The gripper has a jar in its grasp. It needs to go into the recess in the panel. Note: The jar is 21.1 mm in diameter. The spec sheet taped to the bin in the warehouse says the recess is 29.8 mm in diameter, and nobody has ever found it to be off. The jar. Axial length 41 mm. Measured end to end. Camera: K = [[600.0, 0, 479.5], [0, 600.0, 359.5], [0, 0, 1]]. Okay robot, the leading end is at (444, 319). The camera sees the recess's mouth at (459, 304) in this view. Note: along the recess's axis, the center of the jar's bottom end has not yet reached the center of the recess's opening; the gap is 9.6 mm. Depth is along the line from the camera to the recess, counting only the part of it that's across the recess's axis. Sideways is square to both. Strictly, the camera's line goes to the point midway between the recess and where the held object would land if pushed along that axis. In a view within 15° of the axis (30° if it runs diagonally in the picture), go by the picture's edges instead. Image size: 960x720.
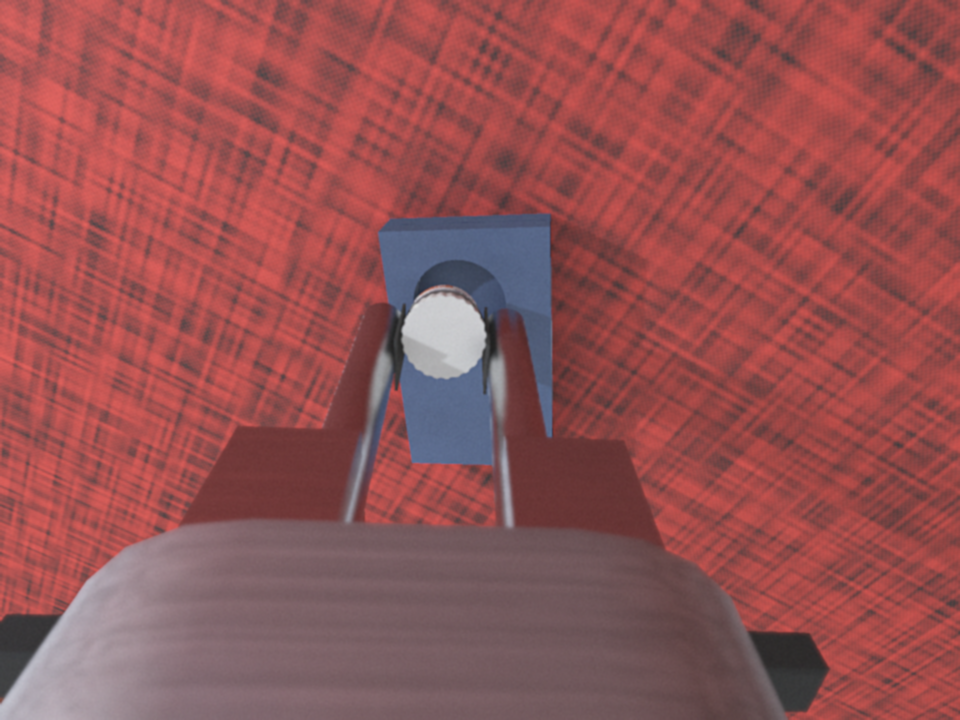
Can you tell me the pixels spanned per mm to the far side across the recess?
2.9

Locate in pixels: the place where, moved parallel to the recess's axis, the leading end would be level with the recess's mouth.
(450, 307)

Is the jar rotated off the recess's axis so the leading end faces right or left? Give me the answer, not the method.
Left

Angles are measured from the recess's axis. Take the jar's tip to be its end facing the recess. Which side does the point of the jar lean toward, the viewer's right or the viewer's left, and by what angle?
The viewer's left, 2°

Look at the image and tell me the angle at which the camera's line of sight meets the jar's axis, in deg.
6°

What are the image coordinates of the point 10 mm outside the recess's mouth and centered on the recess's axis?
(454, 317)

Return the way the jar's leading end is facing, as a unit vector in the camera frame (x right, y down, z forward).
[-0.05, -0.17, 0.98]

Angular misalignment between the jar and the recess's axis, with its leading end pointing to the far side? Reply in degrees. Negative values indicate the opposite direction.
+21

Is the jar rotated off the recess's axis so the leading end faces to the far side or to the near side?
Far side

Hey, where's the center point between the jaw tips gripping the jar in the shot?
(444, 328)

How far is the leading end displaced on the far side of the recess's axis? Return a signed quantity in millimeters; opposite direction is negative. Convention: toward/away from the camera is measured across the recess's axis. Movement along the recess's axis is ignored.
+2.0

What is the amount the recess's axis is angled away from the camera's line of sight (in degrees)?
25°

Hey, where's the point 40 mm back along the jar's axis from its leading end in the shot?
(444, 337)

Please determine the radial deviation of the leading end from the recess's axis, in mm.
3.2 mm
